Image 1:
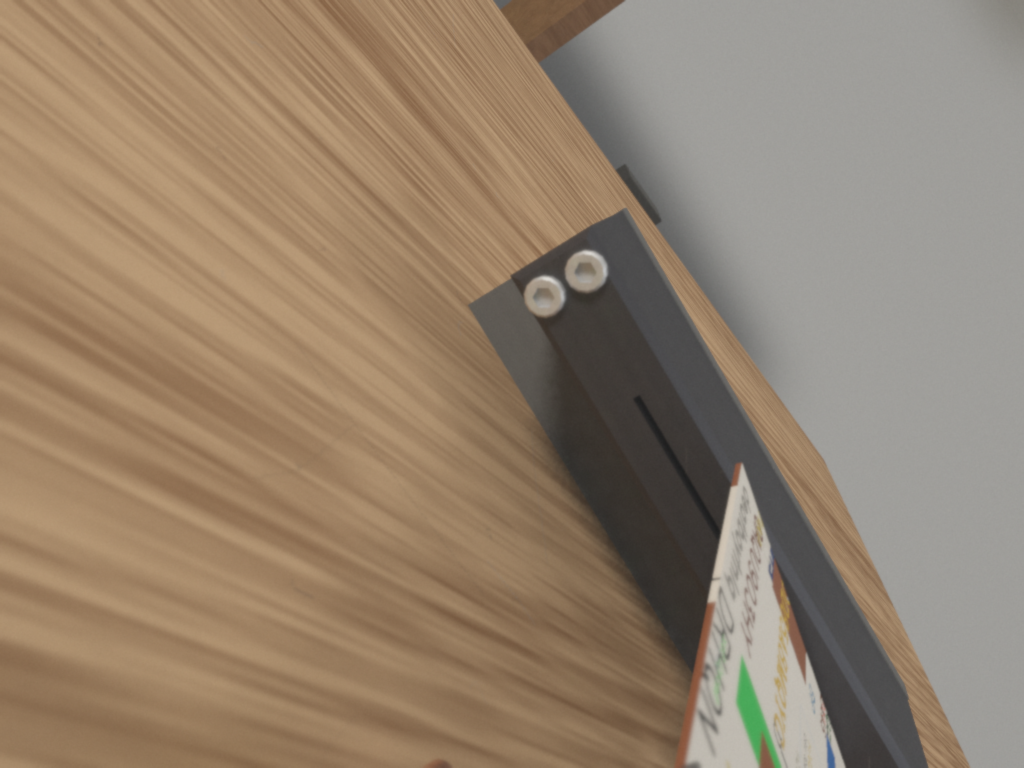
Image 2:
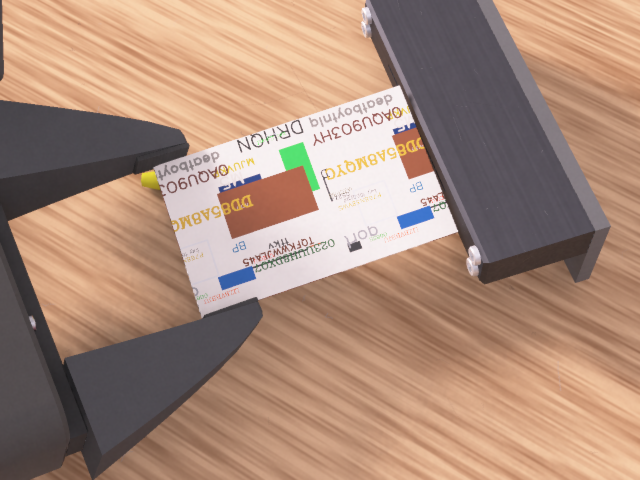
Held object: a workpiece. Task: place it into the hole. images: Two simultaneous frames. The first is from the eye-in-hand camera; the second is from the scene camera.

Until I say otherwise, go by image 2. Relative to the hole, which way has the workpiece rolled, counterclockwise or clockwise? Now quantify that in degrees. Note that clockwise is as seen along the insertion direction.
Clockwise, 11 degrees
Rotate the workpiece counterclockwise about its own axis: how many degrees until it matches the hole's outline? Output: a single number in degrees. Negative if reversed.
11
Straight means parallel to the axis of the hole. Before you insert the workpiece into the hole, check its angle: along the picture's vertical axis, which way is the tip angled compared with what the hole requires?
Up
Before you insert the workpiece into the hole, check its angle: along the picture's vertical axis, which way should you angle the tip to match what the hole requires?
Down
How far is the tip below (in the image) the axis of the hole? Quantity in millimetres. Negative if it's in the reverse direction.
11.0
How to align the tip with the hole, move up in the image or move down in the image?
Up
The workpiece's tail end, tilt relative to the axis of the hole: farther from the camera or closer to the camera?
Farther
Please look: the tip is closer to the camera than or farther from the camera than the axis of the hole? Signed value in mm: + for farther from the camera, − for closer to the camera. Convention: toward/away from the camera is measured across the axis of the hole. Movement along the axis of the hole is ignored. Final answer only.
-10.6
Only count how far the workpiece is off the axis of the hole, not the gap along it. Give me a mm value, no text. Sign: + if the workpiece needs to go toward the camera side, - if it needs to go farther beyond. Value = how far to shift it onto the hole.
-10.6
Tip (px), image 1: [792, 621]
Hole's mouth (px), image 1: [724, 545]
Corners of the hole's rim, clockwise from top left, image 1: [636, 404], [643, 401], [810, 681], [803, 684]
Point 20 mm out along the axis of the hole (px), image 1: [722, 610]
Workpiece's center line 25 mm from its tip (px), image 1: [790, 728]
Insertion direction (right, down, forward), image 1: [0.25, -0.25, 0.93]
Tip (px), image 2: [428, 157]
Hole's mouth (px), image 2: [415, 126]
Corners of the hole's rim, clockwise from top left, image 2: [389, 66], [444, 188], [444, 190], [389, 68]
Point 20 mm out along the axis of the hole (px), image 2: [359, 142]
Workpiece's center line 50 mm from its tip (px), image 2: [283, 206]
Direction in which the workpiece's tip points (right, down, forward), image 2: [0.94, -0.32, 0.07]
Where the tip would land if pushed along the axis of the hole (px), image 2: [432, 156]
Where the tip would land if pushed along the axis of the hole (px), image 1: [792, 616]
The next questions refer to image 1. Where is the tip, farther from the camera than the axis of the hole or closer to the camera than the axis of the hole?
Farther
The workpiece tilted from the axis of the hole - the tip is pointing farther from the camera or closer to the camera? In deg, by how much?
Closer, 2 degrees
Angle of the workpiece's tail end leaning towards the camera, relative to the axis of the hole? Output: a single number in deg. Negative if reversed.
-2
